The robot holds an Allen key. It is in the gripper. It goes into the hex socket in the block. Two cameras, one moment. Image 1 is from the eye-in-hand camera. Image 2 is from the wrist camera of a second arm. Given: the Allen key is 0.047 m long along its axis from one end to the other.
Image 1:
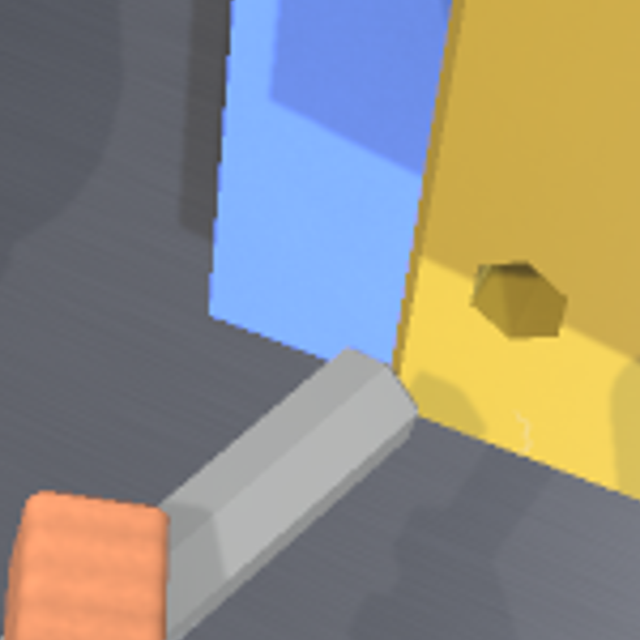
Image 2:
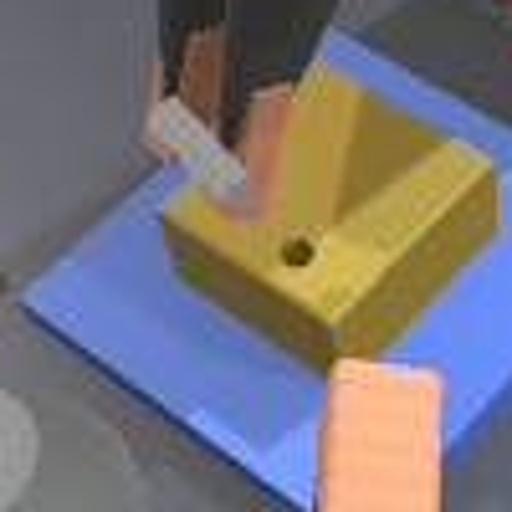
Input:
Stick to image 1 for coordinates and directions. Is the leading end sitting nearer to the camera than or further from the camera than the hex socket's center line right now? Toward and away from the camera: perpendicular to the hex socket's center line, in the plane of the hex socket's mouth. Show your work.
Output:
Image 1: leading end at (382, 388), hex socket at (518, 301)
Image 2: leading end at (251, 205), hex socket at (297, 253)
Let g be the gap along the axis, d the offset away from image 1's camera, and s the offset to the right in image 1
s ≈ -5.3 mm
In image 1 it looks 9.0 mm out along the axis: 0.71 g + 0.7 d + 0.02 s = 9.0
In image 2 it looks 10.6 mm out along the axis: 0.61 g - 0.71 d + 0.35 s = 10.6
Solving: g = 16.3 mm, d = -3.5 mm
=> nearer
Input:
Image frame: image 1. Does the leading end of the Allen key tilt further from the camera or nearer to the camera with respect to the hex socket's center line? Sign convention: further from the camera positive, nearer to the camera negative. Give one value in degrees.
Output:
-13
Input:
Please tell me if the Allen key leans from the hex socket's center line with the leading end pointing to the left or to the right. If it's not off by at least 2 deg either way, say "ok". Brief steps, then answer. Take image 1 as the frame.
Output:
Leading end at (382, 388)
10 mm back along its center line: (273, 482)
If it were straight, that would be at (321, 495)
The difference has a component of 49.5 px to the left
At about 16.13 px/mm, that's 49.5 / 16.13 = 3.1 mm
Its tail end leans asin(3.1 / 10) = 18° that way, so its leading end points to the right
=> right
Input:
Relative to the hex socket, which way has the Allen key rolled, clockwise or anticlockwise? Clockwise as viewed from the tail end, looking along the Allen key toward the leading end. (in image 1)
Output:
clockwise
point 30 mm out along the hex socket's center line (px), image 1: (357, 609)
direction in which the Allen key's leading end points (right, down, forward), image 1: [0.72, -0.59, 0.38]
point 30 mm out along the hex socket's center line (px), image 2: (274, 155)
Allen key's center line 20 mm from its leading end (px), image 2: (220, 173)
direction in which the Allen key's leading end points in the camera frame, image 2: [0.16, 0.20, 0.97]
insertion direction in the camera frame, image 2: [0.06, 0.54, 0.84]
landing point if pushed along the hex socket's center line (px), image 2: (264, 257)
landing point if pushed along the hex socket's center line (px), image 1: (469, 233)
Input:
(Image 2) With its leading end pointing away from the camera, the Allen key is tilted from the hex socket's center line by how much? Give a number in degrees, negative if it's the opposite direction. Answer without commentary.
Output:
19
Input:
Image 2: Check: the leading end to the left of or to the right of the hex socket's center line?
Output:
left
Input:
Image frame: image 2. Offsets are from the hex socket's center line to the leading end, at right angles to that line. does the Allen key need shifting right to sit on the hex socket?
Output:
yes
